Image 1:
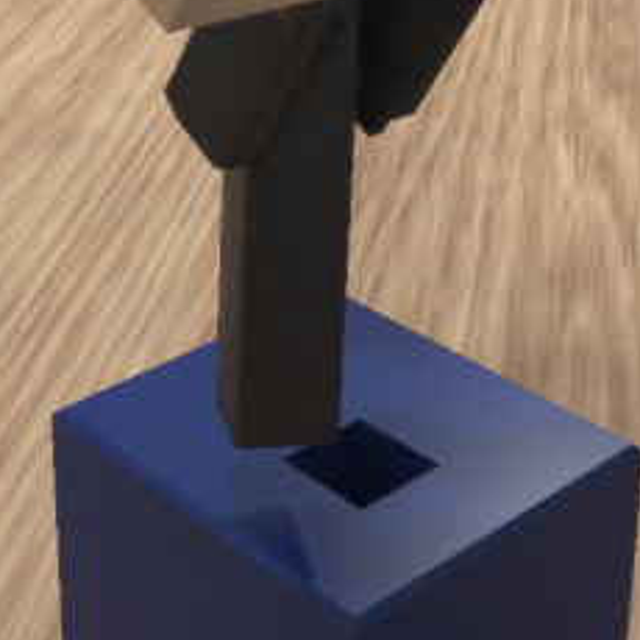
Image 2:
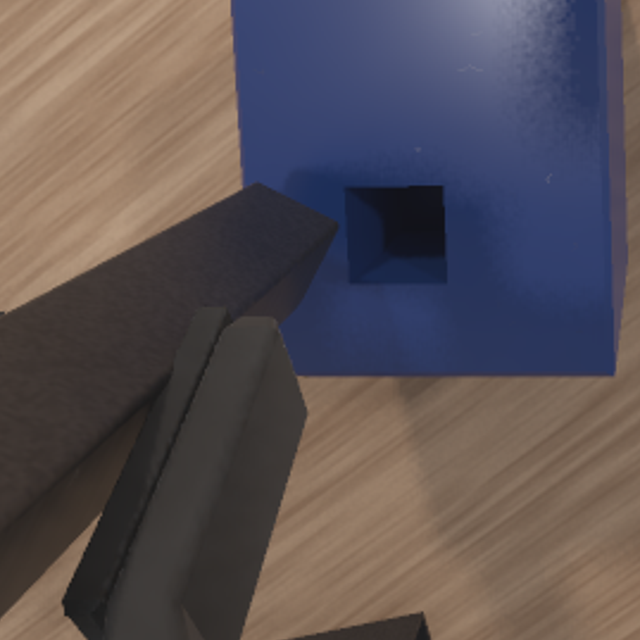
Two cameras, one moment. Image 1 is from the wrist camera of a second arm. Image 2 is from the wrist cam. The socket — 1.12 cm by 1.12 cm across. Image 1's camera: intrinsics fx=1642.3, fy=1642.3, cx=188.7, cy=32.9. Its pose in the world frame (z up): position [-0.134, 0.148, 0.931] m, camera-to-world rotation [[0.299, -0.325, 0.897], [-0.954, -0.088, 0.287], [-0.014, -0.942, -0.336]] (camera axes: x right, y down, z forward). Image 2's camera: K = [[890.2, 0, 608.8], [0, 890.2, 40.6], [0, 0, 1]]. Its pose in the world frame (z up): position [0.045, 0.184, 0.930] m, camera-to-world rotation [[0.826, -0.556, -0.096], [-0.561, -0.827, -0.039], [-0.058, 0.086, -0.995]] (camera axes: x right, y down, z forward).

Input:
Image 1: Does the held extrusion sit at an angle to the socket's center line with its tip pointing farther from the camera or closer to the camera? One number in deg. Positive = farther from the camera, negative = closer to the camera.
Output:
-6.0
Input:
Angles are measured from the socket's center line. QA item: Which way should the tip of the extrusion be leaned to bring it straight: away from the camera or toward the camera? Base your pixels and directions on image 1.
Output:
The tip should be leaned 6.0° away from the camera.
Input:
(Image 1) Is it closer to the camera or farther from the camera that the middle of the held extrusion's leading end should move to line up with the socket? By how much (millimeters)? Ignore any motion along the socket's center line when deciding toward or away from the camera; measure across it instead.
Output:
farther, 5.9 mm
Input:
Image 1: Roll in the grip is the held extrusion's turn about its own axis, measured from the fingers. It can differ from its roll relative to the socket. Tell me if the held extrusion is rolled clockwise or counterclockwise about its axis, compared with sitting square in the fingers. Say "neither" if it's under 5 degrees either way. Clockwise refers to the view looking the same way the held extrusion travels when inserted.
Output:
clockwise
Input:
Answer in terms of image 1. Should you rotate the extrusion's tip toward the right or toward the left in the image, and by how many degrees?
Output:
Toward the right, 1.8°
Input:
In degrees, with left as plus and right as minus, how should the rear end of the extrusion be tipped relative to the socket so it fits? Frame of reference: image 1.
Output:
+1.8°
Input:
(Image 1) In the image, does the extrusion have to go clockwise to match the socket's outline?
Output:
No.
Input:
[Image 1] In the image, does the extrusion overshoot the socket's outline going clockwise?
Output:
Yes.
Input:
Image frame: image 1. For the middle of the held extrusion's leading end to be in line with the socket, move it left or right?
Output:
right
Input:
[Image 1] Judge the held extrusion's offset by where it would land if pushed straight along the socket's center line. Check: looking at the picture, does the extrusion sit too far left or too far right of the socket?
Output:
Too far left
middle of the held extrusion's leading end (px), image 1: (275, 421)
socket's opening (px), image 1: (360, 462)
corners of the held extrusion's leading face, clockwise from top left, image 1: (213, 401), (312, 394), (340, 443), (235, 450)
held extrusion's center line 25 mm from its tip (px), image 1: (286, 172)
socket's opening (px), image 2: (395, 235)
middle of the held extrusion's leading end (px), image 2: (275, 244)
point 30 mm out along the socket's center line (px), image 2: (281, 352)
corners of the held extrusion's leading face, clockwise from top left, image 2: (253, 179), (341, 223), (297, 309), (209, 266)
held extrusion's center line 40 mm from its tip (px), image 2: (41, 424)
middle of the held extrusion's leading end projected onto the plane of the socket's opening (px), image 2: (307, 221)
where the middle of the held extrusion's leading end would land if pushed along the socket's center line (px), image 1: (275, 494)
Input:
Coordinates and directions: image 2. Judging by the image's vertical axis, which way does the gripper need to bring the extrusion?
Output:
Down
